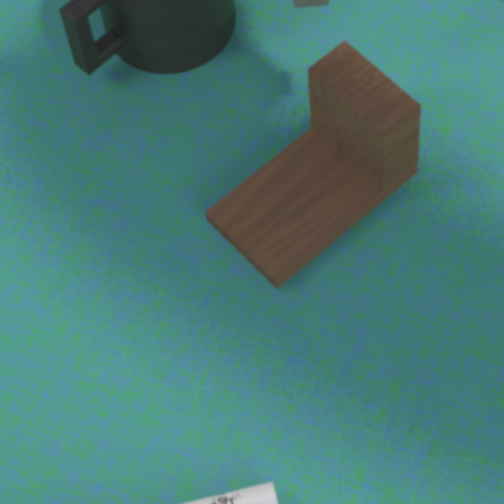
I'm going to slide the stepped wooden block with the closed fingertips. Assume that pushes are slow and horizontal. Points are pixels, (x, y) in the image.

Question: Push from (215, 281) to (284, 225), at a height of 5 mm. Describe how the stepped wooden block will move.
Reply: It slides along with almost no turn.
